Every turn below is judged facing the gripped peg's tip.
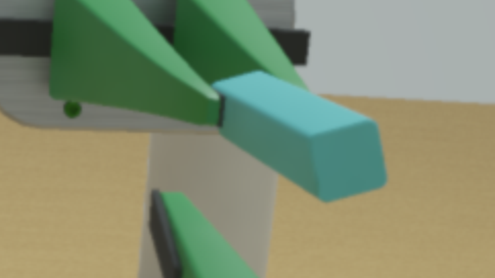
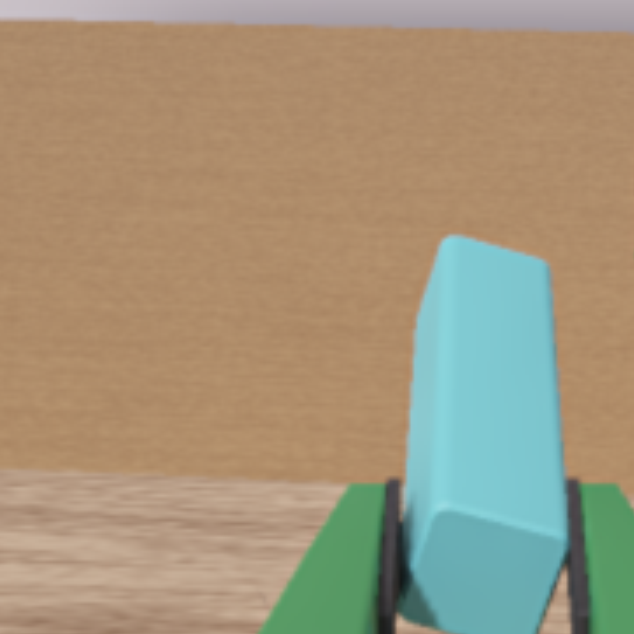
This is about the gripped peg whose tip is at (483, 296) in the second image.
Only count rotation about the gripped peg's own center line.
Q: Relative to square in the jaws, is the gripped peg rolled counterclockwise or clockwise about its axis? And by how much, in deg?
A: 17.0° counterclockwise
